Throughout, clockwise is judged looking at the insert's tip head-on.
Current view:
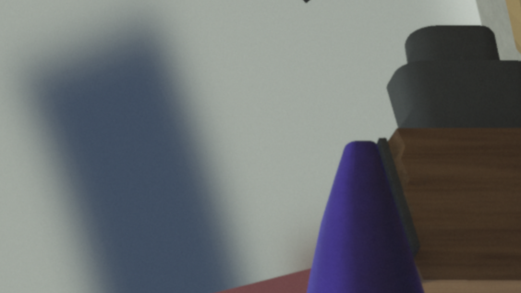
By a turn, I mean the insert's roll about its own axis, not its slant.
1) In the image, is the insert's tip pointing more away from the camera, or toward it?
away
